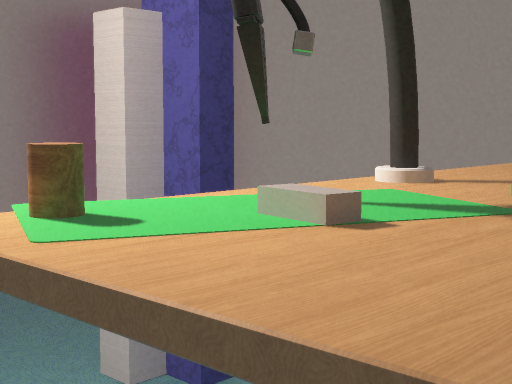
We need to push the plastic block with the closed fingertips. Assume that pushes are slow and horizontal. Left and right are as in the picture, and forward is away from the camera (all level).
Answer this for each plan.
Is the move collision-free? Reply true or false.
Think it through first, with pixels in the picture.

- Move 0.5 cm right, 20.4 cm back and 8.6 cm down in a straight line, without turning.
Path of the gripper's tip: (266, 123) to (273, 220)
Height above the table: 8.9 cm to 0.3 cm
After 15.7 cm, a finger hits the plastic block at (268, 186).
Answer: false
